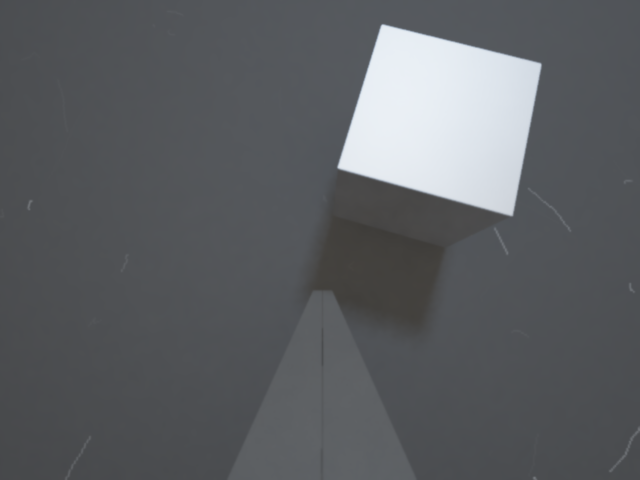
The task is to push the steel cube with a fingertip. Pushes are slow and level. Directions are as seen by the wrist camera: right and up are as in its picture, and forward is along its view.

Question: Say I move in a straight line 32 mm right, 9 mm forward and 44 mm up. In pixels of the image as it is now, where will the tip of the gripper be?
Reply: (390, 197)

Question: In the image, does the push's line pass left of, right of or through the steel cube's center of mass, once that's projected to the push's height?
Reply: Through it

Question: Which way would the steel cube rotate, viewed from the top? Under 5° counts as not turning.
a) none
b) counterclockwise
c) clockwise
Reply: a

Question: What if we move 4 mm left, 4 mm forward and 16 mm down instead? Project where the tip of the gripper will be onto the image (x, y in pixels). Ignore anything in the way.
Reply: (314, 328)
